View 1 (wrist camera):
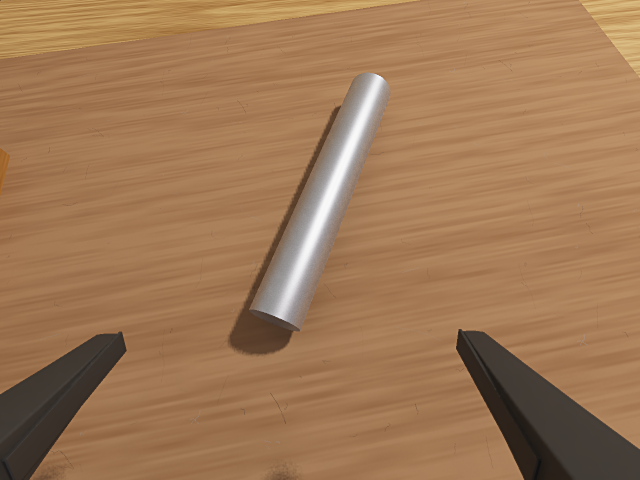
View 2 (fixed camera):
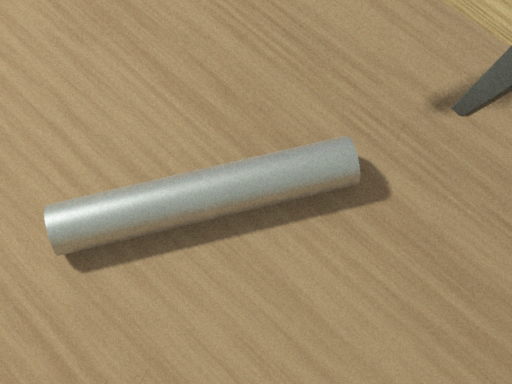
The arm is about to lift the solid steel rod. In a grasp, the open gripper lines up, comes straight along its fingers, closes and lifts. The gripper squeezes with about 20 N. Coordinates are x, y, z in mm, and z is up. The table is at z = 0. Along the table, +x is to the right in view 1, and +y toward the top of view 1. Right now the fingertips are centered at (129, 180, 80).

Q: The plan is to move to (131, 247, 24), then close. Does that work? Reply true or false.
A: false

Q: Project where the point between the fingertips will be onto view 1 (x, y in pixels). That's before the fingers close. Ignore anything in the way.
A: (310, 216)

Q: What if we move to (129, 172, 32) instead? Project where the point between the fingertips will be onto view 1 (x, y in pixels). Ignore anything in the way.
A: (301, 383)

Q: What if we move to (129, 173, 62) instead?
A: (294, 373)

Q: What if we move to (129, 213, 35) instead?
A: (303, 275)

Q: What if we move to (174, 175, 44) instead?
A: (428, 370)

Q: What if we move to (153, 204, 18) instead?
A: (358, 306)

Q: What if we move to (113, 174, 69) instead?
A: (235, 368)

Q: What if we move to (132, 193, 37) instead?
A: (310, 323)

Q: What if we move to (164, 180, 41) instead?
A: (396, 356)
